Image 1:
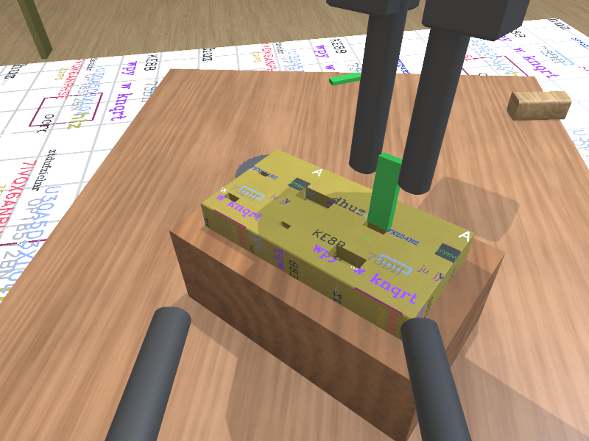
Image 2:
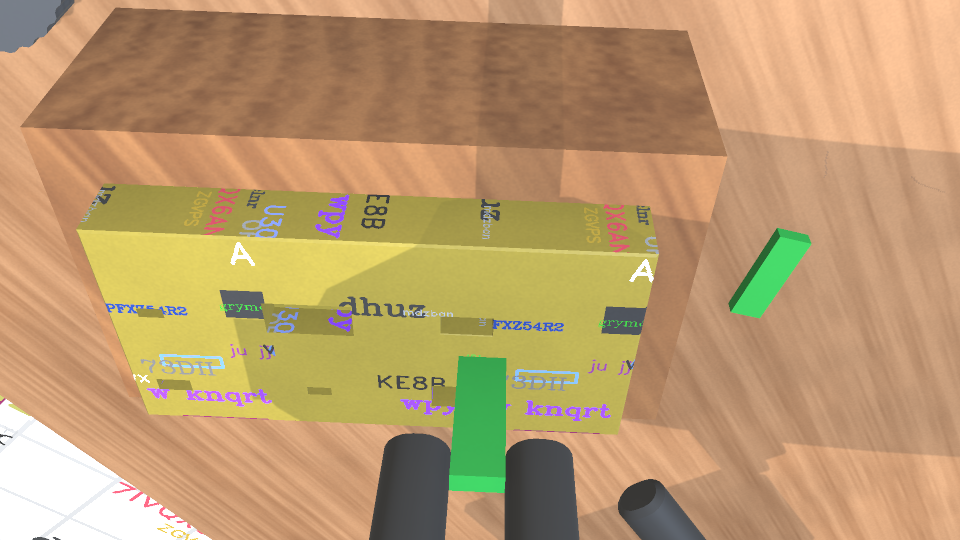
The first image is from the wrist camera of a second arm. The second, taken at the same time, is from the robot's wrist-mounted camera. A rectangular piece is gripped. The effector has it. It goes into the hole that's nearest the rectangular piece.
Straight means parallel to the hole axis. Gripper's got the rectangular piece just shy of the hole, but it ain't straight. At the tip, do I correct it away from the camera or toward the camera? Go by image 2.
Toward
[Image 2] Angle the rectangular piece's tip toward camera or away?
toward
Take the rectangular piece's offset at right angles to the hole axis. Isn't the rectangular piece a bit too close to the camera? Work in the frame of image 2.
No
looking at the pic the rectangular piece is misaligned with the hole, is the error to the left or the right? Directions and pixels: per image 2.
to the right
